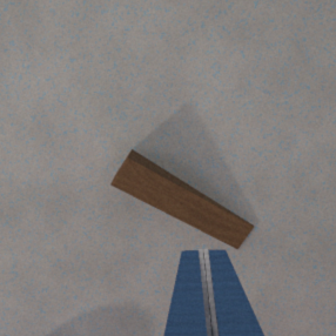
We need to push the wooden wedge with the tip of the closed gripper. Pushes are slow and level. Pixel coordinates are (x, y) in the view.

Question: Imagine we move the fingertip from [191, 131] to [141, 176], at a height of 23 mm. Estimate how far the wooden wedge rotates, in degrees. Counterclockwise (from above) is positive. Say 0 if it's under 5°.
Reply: 18
